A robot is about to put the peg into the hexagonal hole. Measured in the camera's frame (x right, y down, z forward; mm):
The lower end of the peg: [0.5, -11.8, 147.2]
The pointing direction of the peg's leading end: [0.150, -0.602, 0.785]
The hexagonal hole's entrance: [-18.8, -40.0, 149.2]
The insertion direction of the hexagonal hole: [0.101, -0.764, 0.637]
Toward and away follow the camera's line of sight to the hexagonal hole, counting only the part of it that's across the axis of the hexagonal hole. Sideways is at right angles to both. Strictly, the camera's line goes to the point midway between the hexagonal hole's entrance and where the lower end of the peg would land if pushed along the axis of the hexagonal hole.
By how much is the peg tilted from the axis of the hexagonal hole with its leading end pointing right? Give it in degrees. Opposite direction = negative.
6
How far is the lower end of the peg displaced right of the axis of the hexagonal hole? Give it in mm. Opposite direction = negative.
24.5
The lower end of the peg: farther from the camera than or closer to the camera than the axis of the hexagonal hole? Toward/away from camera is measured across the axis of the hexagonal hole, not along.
farther
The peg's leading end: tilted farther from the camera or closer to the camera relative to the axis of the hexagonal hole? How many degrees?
farther, 12°
